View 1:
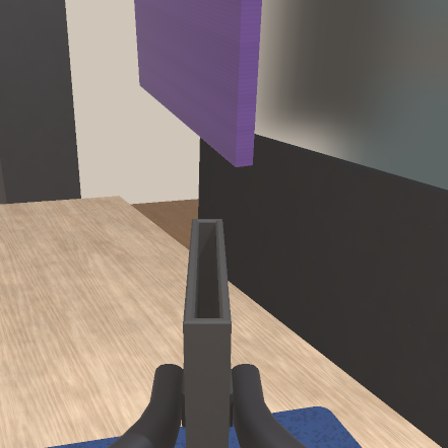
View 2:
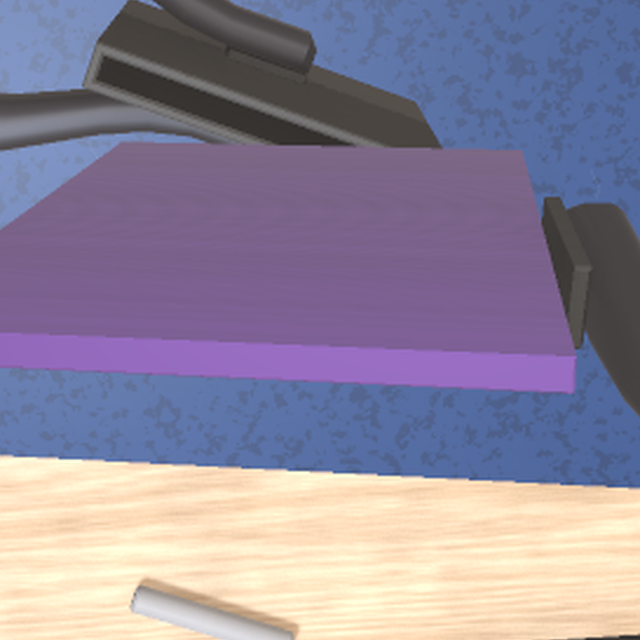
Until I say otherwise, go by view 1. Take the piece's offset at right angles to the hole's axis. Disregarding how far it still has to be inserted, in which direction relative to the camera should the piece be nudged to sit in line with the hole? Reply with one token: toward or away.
toward

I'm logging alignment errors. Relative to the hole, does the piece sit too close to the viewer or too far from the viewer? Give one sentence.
It sits too far from the viewer.

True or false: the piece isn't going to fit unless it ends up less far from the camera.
True

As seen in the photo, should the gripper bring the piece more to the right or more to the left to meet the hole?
It should bring it more to the right.

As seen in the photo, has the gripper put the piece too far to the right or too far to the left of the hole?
It has put it too far to the left.

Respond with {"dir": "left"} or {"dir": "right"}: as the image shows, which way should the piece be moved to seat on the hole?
{"dir": "right"}

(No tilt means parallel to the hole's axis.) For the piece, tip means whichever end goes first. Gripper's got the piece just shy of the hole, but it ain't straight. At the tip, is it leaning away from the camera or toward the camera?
Away
